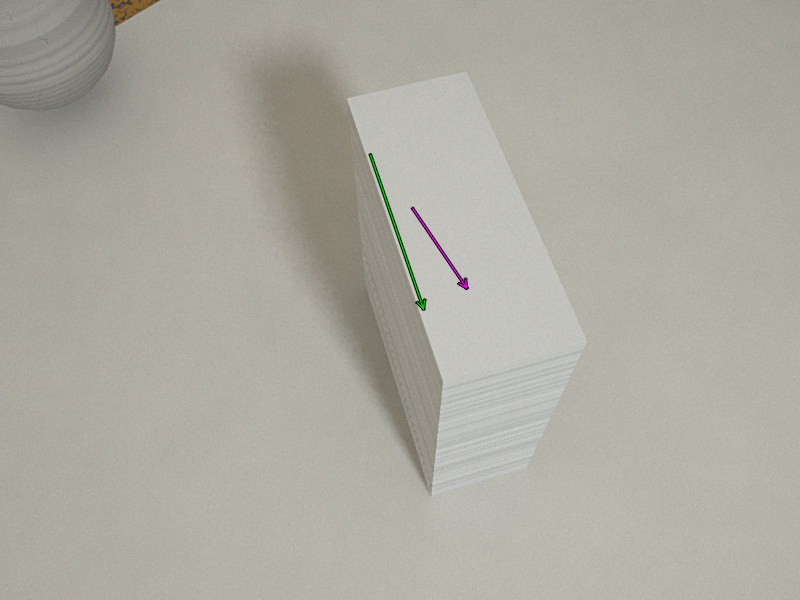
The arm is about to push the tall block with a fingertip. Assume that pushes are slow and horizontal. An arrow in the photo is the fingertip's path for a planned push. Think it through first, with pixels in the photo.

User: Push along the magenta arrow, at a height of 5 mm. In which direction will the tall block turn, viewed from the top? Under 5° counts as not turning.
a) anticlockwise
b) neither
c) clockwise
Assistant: Center of mass: [447, 306]
Path: [412, 208] to [466, 287]
Looking along the push, its line passes 20 mm left of the center of mass.
Pushing on the left turns it clockwise.
Answer: c
